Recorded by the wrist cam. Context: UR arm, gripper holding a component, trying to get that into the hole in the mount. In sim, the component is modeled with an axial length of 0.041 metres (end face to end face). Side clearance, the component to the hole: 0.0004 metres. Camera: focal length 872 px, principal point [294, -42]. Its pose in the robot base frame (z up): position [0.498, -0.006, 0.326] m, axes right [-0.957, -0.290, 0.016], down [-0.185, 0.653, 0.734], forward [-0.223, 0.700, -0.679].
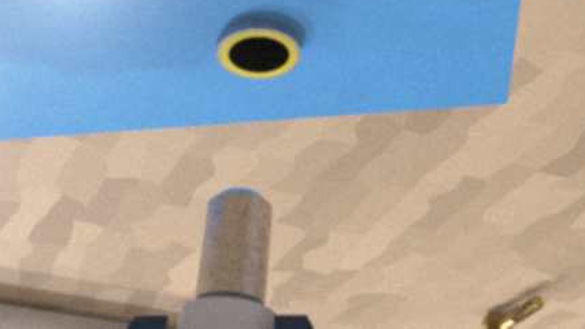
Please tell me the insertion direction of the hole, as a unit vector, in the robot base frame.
[0.00, 0.00, -1.00]
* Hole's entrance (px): [258, 54]
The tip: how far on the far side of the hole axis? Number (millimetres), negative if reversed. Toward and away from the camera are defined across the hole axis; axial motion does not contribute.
-1
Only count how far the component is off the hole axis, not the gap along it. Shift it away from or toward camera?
Away
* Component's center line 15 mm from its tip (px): [227, 323]
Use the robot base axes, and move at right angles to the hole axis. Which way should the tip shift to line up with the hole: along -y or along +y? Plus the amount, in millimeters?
+y, 1 mm
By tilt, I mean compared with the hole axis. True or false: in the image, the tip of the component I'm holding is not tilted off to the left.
True
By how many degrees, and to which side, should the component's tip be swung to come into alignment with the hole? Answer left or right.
4 degrees, left
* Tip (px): [241, 198]
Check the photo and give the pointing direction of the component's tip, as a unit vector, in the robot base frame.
[-0.06, -0.05, -1.00]
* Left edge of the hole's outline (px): [228, 54]
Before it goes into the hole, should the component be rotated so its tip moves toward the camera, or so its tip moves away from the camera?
It should be rotated so its tip moves away from the camera.
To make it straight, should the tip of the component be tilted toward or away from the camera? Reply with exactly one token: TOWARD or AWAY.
AWAY
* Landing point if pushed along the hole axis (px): [245, 48]
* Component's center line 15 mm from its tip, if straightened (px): [237, 322]
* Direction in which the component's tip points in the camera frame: [0.06, -0.75, 0.65]
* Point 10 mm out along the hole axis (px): [258, 115]
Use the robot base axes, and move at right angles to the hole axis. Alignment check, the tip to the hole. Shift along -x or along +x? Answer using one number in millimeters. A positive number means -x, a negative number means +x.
2
